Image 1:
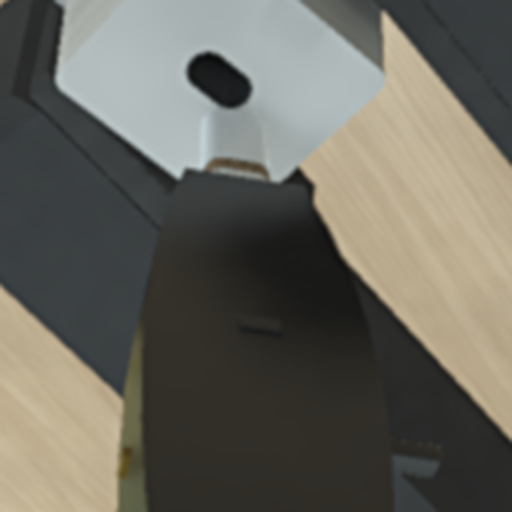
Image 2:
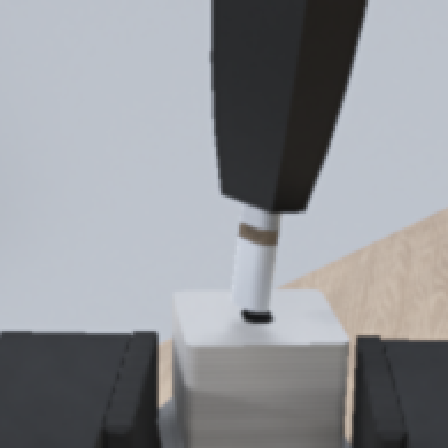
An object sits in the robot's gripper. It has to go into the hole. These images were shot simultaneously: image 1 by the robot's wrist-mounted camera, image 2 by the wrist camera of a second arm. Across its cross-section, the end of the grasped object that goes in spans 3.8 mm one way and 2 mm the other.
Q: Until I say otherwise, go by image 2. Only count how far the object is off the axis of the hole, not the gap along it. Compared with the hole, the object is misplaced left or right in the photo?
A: Left
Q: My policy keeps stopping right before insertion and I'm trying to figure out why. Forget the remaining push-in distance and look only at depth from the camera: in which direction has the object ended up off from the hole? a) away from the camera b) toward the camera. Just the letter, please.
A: b
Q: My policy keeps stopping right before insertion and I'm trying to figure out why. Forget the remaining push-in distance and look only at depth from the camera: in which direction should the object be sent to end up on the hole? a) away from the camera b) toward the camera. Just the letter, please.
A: a
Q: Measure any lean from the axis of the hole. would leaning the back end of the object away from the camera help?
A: no
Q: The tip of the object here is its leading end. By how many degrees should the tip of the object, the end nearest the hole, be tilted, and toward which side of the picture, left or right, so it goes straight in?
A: 5° to the right
